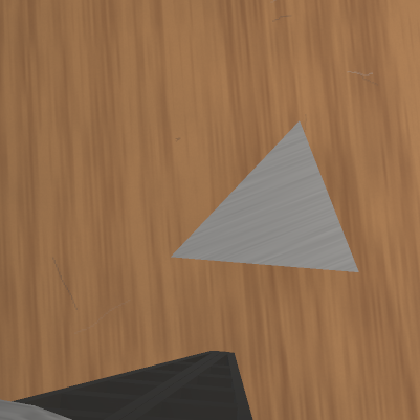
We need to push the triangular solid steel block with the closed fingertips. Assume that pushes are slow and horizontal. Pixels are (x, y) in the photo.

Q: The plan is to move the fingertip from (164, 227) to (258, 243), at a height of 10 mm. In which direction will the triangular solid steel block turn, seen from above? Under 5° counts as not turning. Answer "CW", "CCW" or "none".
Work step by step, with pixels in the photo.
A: In the photo, it goes mostly right.
The center of mass is at (282, 219).
The push's line passes below the center of mass.
Pushing right, below the center of mass, turns it counterclockwise.
Answer: CCW
